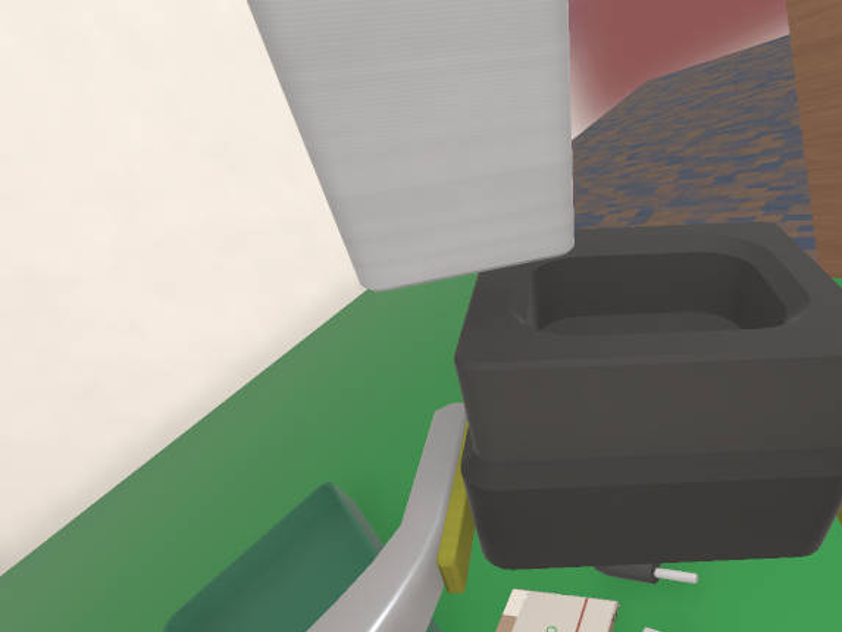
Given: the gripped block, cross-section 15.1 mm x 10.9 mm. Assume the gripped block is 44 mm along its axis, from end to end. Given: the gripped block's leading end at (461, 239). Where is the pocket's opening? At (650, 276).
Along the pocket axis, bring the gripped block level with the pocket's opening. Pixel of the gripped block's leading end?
(473, 306)
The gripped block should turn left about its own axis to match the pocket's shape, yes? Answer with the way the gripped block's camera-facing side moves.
Yes
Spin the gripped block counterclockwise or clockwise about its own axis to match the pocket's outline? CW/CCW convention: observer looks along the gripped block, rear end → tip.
Clockwise
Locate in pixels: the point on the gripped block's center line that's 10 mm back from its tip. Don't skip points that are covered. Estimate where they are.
(427, 76)
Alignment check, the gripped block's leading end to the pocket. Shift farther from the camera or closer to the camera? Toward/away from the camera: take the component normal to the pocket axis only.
Farther
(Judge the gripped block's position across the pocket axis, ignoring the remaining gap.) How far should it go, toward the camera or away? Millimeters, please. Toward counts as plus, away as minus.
-4.6 mm
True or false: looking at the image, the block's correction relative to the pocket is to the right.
True
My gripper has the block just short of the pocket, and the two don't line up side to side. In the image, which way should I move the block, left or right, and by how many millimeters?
Right, 15.4 mm
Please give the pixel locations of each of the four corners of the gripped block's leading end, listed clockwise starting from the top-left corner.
(353, 225), (536, 194), (579, 255), (362, 298)
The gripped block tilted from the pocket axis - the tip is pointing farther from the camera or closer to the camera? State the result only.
Farther
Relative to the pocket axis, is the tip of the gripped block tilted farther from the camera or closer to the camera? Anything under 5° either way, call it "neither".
Farther
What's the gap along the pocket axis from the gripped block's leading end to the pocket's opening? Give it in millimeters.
5.4 mm
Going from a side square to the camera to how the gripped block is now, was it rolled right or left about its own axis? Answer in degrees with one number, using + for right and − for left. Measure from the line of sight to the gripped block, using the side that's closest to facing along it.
5
